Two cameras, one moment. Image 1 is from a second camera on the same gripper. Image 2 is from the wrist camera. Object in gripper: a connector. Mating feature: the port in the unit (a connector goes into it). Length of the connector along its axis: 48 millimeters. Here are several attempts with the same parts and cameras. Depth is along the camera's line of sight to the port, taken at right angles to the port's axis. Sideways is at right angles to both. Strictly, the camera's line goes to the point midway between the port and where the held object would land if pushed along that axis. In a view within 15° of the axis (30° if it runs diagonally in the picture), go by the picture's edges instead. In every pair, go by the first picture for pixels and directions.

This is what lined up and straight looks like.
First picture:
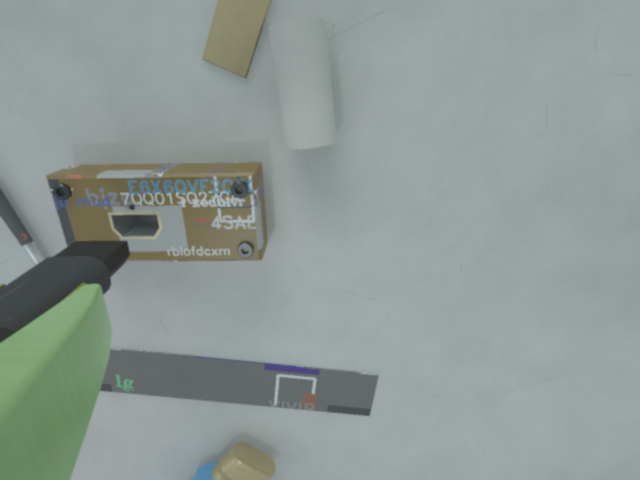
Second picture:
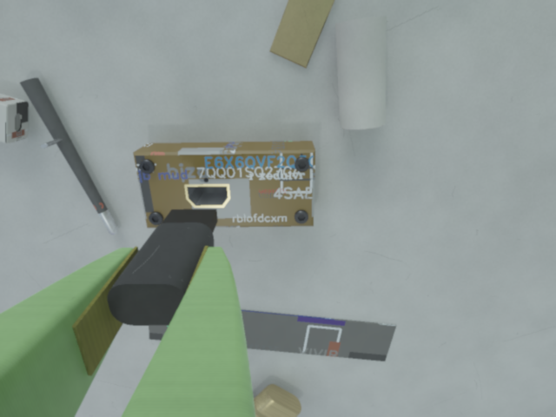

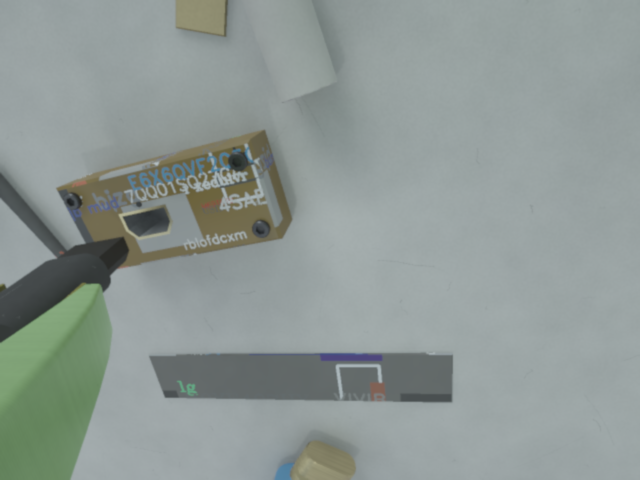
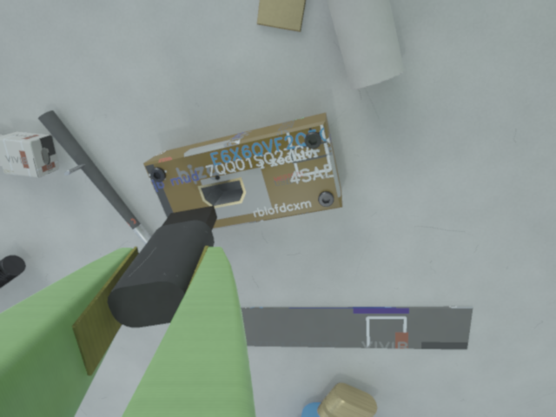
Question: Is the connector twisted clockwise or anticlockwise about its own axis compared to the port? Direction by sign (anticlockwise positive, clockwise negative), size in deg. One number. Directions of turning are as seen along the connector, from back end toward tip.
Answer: -4
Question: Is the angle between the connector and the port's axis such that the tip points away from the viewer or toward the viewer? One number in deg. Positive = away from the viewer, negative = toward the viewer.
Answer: 7
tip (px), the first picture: (104, 251)
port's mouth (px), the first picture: (147, 223)
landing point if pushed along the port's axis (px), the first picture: (134, 230)
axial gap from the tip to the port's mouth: 16.7 mm

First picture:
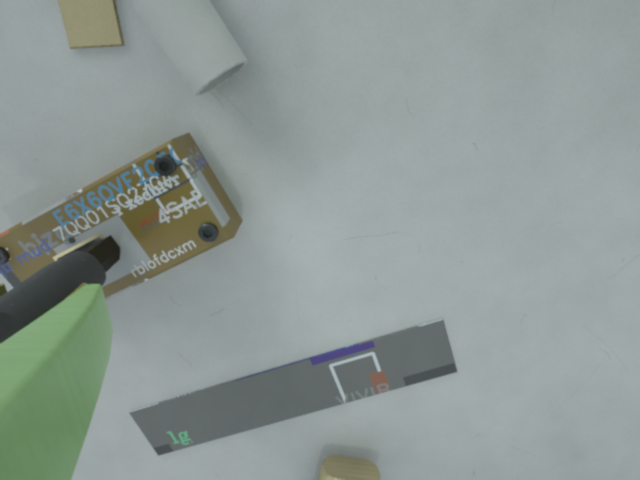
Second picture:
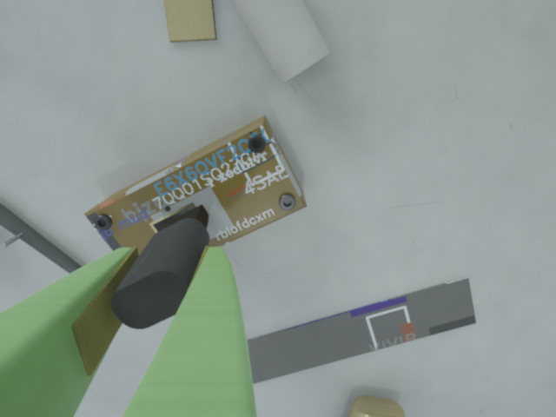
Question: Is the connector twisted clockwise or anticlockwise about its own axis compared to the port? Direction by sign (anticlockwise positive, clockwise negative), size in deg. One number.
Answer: 0
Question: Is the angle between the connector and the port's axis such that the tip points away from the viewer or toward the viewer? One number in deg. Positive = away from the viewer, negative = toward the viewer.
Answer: 3
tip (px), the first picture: (97, 256)
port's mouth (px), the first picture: (86, 258)
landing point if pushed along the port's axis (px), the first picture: (98, 255)
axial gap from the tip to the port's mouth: 0.5 mm

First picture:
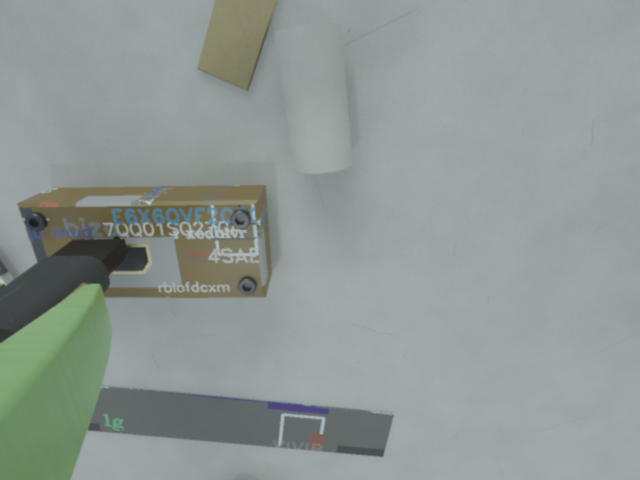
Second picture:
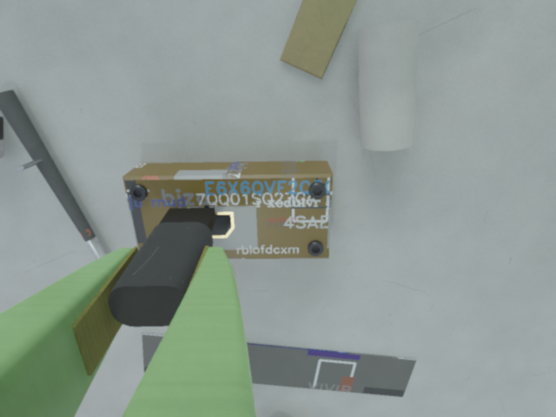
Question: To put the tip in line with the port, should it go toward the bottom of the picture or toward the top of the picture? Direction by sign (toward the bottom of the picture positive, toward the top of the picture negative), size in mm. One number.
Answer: 6.0
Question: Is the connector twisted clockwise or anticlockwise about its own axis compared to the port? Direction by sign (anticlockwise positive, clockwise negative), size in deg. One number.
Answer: 0
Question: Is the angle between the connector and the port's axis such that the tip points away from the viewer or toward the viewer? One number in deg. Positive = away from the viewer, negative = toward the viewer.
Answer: 0
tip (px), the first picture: (102, 250)
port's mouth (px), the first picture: (122, 259)
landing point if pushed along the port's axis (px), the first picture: (104, 248)
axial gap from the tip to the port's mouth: 1.3 mm

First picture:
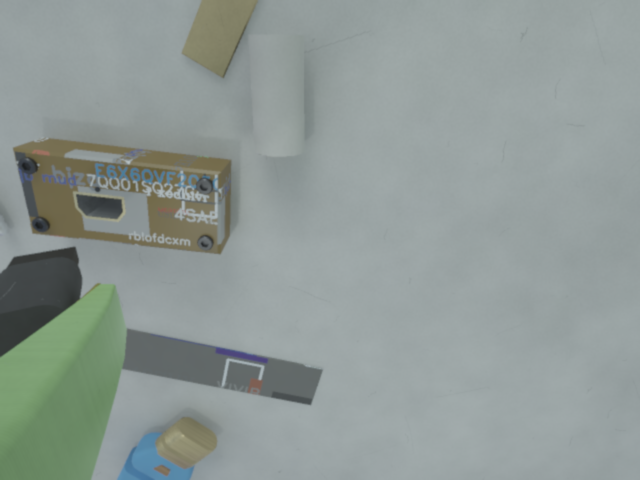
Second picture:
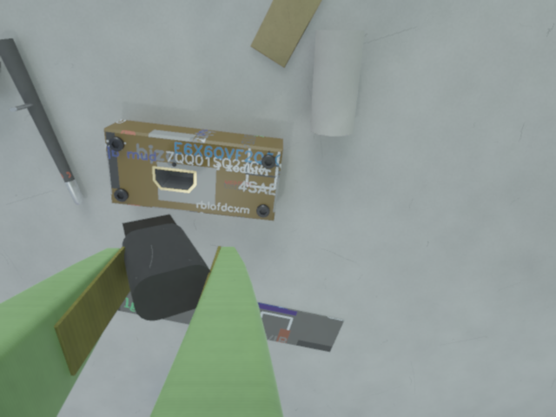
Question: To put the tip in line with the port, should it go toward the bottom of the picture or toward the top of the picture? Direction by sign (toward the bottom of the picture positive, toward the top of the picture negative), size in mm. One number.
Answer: -4.3
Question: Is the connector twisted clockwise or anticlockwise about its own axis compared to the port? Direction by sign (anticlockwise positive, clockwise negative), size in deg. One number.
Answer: 8
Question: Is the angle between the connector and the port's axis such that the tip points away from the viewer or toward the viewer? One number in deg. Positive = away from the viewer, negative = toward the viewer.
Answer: 28
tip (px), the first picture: (49, 263)
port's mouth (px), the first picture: (100, 207)
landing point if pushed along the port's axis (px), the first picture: (101, 221)
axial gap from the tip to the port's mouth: 32.0 mm
